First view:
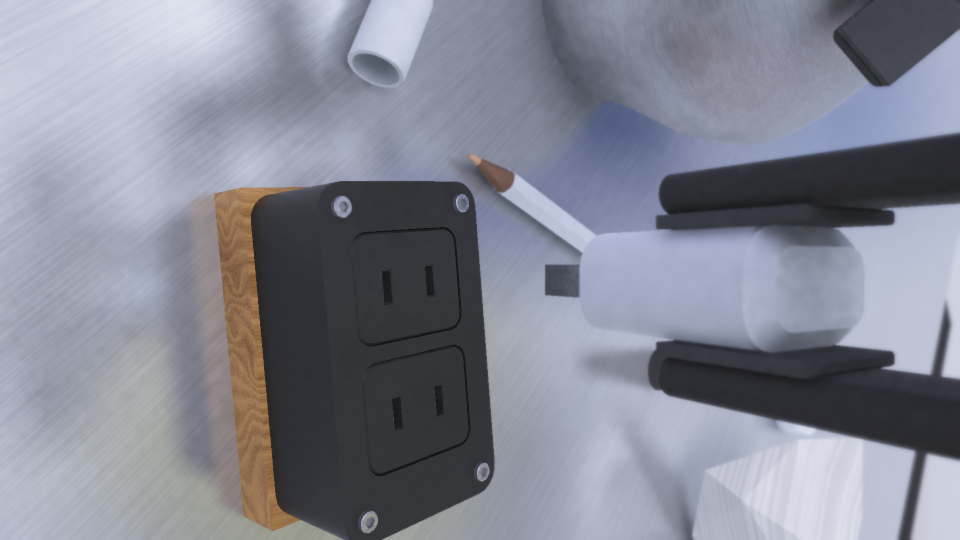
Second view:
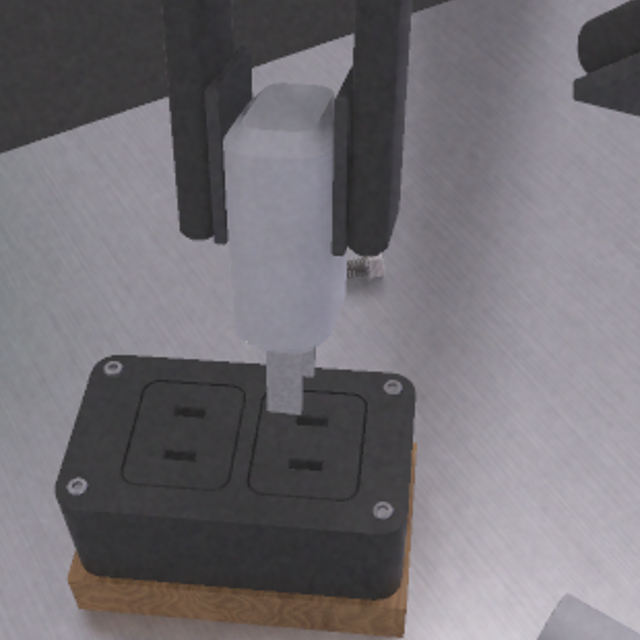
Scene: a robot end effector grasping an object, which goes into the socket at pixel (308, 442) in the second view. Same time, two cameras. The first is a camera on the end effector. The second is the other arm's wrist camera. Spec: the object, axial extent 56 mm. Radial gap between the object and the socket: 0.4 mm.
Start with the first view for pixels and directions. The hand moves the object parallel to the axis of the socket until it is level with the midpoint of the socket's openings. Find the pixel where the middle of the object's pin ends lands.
[457, 280]

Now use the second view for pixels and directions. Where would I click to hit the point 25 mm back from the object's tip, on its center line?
[290, 277]

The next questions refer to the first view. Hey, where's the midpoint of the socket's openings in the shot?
[410, 283]

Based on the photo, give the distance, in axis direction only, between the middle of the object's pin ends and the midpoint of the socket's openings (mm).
34.6

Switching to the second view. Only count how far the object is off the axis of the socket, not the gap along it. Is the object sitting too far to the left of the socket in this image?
Yes

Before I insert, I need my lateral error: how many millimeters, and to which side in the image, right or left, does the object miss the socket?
3.0 mm, left

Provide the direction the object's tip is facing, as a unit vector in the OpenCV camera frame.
[0.00, 0.78, 0.63]

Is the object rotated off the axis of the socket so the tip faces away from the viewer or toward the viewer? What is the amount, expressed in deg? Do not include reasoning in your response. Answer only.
14 degrees toward

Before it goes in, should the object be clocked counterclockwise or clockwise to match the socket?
counterclockwise

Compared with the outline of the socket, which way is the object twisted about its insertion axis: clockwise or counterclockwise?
It's twisted clockwise.

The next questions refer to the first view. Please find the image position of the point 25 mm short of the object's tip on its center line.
[660, 282]

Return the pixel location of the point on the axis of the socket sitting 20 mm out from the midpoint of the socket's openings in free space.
[471, 283]

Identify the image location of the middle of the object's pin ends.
[571, 279]

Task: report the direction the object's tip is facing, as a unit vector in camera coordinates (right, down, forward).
[-0.52, 0.00, 0.85]

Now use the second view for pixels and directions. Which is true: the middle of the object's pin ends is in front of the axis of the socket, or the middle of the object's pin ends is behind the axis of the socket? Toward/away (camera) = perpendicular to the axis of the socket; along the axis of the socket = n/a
in front

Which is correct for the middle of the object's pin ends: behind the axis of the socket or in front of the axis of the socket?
in front

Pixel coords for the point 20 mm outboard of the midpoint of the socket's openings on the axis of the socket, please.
[306, 384]

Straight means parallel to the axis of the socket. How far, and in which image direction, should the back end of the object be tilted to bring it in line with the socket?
2° to the left

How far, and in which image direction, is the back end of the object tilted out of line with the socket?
2° to the right

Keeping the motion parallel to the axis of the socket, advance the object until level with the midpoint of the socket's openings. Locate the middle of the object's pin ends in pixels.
[297, 495]

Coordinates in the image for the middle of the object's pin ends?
[292, 393]

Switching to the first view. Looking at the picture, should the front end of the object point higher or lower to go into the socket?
lower

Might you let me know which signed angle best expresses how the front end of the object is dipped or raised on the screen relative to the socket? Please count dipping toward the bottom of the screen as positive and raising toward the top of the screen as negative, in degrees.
-2°

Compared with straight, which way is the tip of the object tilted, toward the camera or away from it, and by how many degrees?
Away from the camera, 14°
